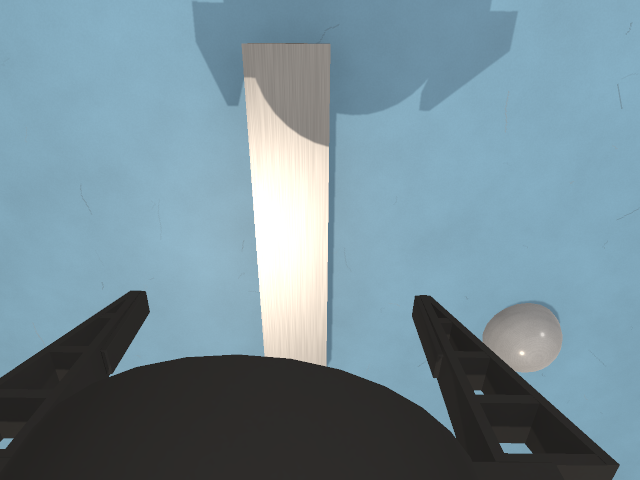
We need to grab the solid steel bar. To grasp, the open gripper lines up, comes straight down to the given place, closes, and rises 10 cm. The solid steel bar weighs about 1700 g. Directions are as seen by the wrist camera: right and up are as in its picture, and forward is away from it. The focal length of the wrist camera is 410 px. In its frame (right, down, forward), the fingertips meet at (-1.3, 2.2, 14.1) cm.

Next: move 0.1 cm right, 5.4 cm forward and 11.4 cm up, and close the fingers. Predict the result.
It swings in the fingers, since they grip too far from its center of mass.

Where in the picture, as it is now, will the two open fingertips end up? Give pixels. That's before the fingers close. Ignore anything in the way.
(197, 43) and (388, 48)
